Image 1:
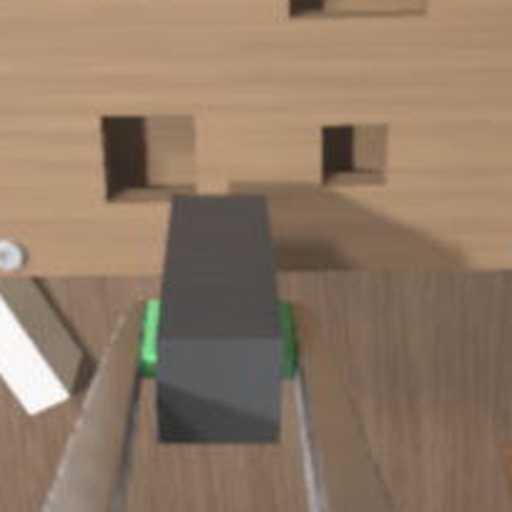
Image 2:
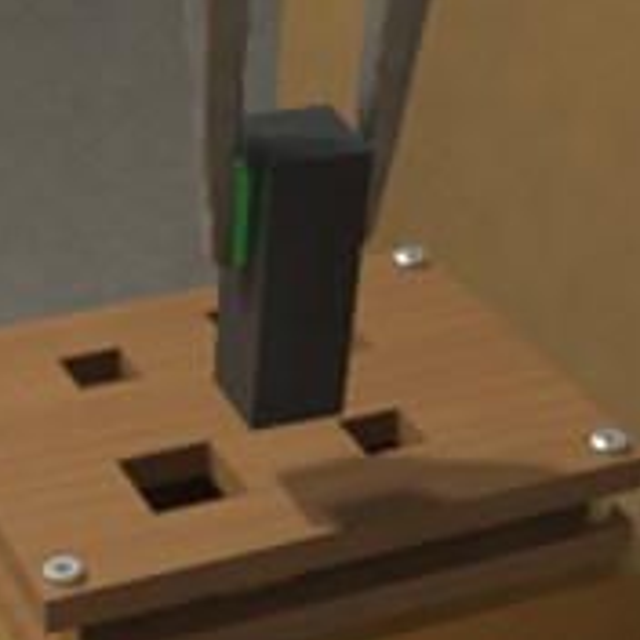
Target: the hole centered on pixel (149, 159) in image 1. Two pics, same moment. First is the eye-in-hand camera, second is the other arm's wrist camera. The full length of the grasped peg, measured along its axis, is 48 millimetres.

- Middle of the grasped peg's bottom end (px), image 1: (218,236)
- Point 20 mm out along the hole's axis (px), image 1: (139,197)
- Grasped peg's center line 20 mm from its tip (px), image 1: (218,290)
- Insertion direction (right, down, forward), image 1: [0.02, -0.34, 0.94]
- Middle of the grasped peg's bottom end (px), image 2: (277,397)
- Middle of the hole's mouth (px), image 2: (182,476)
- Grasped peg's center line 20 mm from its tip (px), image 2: (286,294)
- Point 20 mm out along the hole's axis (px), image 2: (183,380)
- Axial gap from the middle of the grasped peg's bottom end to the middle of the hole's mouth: 1.84 cm
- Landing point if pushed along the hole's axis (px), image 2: (272,485)
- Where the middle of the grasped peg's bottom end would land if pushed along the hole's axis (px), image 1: (220,198)
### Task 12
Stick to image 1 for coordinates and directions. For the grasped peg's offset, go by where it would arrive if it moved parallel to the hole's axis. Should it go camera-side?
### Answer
Yes.
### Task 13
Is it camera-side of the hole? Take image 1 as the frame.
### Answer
No.
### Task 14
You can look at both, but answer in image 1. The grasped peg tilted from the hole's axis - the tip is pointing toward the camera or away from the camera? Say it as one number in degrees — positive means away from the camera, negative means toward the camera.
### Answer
-1
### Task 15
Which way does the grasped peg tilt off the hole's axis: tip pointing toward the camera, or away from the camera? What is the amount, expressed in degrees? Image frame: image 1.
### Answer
1° toward
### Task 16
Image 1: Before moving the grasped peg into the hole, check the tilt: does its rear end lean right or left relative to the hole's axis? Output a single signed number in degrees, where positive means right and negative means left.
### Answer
1
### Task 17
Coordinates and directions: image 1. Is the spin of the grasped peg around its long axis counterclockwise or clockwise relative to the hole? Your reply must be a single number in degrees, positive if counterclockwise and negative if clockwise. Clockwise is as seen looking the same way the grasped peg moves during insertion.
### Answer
-2
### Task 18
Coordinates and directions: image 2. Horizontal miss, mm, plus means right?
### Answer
16.7 mm
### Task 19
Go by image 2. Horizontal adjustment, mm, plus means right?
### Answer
-16.7 mm
